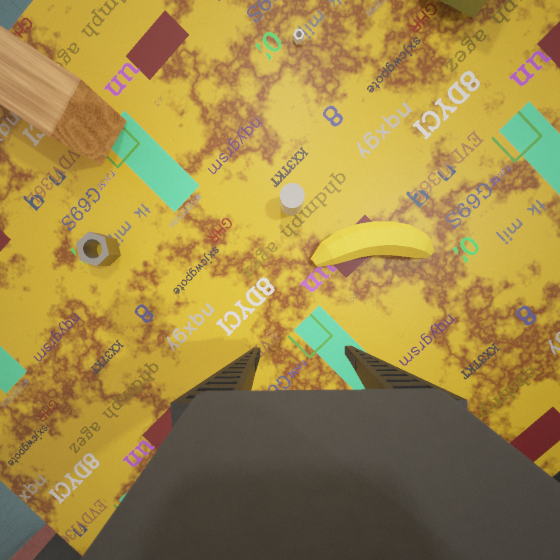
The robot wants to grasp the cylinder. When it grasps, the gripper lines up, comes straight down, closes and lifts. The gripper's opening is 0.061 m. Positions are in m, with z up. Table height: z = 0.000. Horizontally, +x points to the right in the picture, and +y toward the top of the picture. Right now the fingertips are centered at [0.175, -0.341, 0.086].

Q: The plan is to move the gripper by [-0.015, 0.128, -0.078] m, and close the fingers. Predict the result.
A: It's held firmly, and lifts cleanly.
